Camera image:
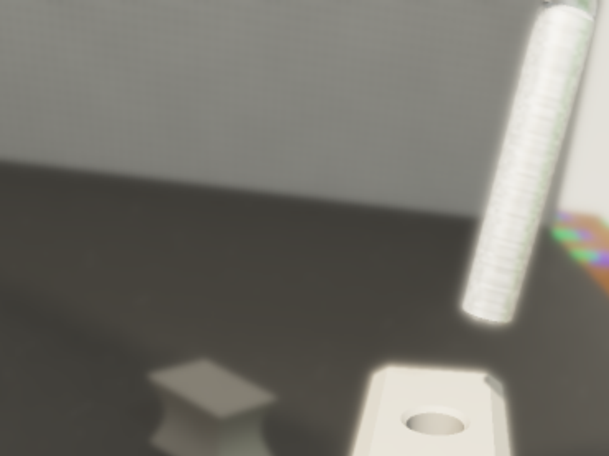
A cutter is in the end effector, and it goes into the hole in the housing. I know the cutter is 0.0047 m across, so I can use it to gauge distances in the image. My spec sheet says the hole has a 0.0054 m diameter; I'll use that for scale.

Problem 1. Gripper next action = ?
Tilt the cutter's back end 10° left and 5° towards the camera, pivoting on its leading end. Move the cutter 3.7 mm left and 3.5 mm towards the camera. Then slide it straight in.
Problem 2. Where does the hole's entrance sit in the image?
x=435, y=419
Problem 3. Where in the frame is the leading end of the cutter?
x=485, y=318
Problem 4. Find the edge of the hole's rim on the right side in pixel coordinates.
x=464, y=422
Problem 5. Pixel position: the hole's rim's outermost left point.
x=406, y=417
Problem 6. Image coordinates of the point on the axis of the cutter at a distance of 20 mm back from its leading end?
x=551, y=74
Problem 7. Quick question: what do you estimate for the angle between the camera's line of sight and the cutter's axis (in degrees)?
78°
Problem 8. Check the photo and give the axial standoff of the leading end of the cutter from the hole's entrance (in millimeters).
8.7 mm
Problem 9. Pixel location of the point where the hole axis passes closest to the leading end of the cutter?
x=442, y=327
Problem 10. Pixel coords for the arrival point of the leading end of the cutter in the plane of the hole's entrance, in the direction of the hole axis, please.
x=476, y=407
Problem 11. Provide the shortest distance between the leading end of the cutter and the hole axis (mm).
5.1 mm
